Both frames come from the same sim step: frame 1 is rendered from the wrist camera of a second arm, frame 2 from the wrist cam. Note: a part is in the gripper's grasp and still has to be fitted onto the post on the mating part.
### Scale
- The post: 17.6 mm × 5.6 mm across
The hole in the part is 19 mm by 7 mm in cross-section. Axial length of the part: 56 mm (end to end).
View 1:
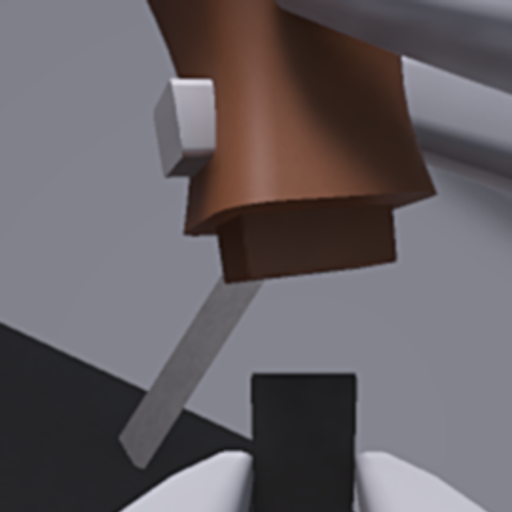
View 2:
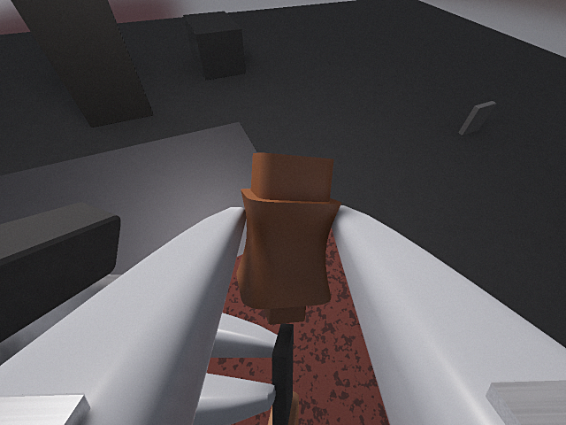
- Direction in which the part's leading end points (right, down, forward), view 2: [-0.08, 0.98, 0.16]
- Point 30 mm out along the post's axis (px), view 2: (283, 271)
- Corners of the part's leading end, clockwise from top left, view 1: (222, 285), (249, 279), (400, 261), (358, 269)
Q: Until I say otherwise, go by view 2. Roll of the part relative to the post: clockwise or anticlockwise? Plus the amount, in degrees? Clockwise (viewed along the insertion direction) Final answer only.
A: 25 degrees anticlockwise
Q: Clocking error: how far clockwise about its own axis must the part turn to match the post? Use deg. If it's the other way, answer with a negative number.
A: 25
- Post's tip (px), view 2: (283, 338)
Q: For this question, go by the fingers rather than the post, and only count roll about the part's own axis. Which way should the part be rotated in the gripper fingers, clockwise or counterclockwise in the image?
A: Clockwise
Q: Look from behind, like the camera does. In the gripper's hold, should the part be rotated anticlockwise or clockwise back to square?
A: It should be rotated clockwise by 15 degrees.
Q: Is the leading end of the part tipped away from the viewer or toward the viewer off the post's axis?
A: Toward
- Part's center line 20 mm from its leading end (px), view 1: (294, 134)
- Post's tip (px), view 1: (303, 375)
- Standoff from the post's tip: 16.5 mm
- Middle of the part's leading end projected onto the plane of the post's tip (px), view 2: (279, 340)
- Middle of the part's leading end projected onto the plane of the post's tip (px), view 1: (310, 377)
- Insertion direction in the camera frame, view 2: [-0.01, 0.96, 0.27]
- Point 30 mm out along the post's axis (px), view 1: (303, 181)
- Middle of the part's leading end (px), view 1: (310, 273)
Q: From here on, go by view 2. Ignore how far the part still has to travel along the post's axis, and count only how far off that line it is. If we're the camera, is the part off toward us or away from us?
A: toward us
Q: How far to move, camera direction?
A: 0.7 mm away from the camera.
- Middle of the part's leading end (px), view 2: (279, 304)
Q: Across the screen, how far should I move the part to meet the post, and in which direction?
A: 1.8 mm to the right
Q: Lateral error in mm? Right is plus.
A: -1.8 mm
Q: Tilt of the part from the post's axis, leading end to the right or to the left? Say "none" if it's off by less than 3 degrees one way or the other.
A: Left
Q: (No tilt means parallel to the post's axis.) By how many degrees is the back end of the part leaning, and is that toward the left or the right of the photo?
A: 4°, toward the right.
